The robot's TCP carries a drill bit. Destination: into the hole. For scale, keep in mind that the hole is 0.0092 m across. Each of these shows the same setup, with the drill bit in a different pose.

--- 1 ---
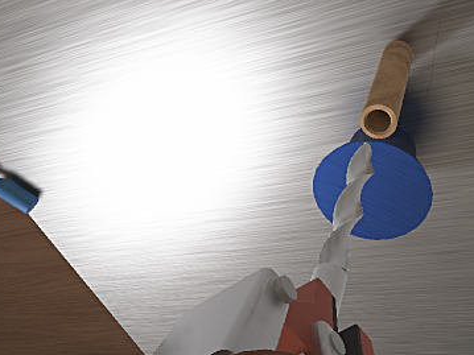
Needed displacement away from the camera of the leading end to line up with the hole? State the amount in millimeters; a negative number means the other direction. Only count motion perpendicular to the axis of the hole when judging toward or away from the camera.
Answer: -1.0
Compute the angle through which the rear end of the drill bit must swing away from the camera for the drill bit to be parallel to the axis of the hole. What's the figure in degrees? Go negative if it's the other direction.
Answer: 0
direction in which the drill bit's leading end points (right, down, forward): [0.22, -0.66, 0.72]
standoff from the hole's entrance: 20.6 mm

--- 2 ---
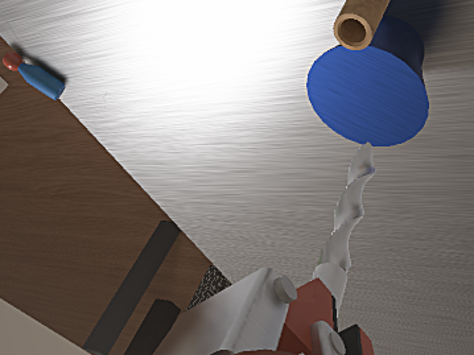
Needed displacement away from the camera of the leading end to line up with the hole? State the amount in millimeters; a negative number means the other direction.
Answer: -16.3
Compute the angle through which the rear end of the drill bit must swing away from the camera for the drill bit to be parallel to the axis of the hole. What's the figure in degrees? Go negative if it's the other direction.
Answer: 17
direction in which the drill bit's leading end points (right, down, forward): [0.22, -0.66, 0.72]
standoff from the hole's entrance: 30.6 mm

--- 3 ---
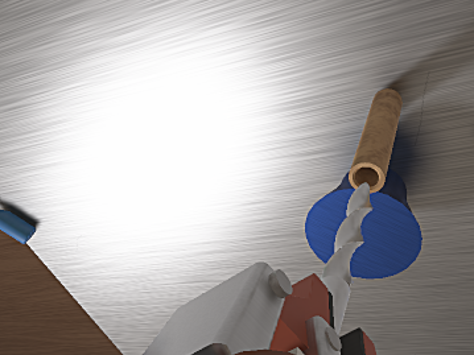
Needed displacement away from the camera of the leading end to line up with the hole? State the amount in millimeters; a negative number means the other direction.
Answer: 1.5
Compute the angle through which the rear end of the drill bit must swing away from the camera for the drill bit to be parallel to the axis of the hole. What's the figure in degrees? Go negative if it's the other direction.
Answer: 11
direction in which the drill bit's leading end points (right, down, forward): [0.21, -0.51, 0.83]
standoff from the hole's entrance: 11.4 mm

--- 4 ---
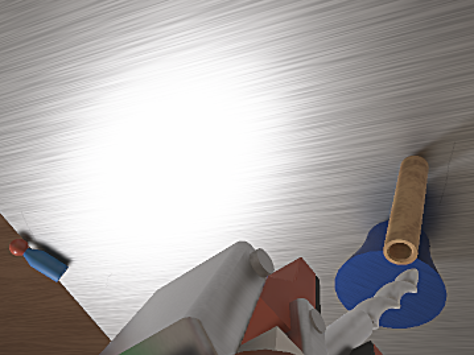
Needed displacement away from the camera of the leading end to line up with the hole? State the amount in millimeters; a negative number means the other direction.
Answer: 3.4
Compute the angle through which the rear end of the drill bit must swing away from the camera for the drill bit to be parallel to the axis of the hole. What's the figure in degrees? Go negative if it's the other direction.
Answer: 31
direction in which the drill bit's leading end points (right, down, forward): [0.42, -0.15, 0.90]
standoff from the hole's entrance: 17.1 mm
